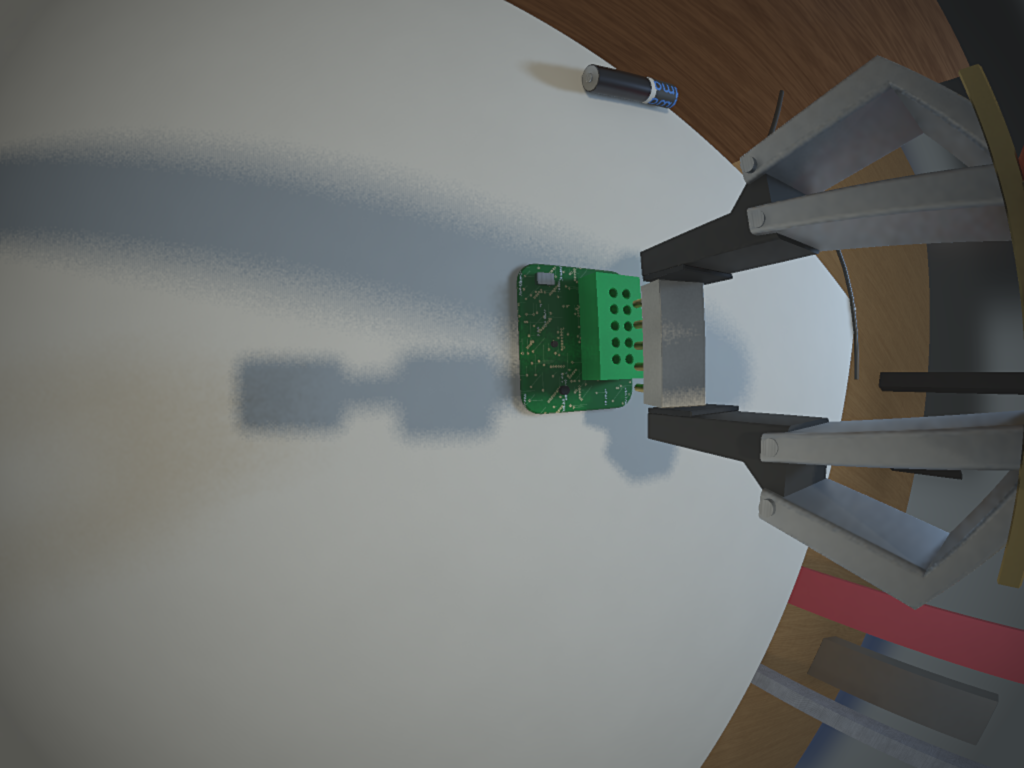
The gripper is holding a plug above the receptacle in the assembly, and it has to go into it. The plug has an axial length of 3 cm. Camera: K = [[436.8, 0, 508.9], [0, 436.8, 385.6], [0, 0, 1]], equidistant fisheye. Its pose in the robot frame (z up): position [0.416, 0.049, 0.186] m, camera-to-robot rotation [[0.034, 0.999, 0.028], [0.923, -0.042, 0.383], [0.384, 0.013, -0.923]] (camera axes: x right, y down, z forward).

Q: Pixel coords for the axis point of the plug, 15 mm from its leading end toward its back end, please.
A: (664, 344)
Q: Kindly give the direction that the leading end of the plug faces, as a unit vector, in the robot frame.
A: [-0.04, 0.28, -0.96]
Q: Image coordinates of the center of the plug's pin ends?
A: (646, 345)
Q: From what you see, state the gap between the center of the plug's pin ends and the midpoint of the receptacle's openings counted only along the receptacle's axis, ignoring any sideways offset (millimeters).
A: 38.1
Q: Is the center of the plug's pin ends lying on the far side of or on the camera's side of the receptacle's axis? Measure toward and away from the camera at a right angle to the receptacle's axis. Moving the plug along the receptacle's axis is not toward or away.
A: camera's side
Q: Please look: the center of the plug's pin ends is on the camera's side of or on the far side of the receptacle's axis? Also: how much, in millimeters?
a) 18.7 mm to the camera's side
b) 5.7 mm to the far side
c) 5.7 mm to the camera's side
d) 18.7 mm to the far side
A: a
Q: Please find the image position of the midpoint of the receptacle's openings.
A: (621, 326)
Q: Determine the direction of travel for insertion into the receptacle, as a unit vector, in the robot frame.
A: [0.00, 0.00, -1.00]
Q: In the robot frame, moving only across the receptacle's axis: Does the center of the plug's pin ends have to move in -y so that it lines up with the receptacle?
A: no
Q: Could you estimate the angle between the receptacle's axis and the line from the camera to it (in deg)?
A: 38
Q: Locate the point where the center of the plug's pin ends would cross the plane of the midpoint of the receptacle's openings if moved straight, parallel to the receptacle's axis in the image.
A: (592, 351)
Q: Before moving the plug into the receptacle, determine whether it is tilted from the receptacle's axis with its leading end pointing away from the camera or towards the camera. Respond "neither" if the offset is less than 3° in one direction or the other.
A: away
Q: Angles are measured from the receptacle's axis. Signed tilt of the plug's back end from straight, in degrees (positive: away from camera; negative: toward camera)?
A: -16°
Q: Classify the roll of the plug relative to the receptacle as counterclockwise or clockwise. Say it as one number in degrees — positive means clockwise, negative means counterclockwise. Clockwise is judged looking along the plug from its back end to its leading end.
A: 0
